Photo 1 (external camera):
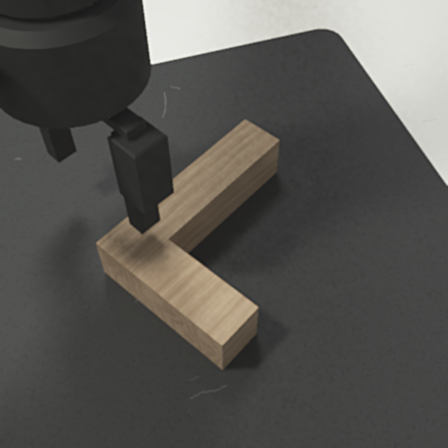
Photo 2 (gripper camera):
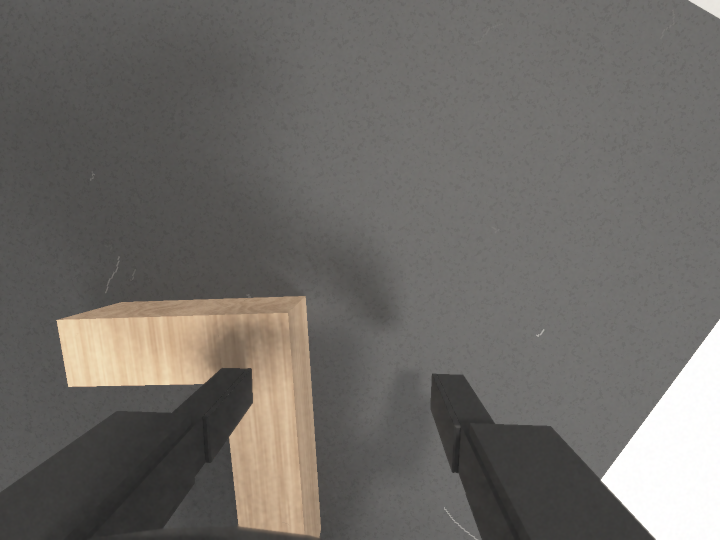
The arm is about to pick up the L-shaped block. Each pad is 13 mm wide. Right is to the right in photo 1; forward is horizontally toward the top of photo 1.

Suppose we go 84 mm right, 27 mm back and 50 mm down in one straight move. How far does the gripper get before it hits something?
About 22 mm
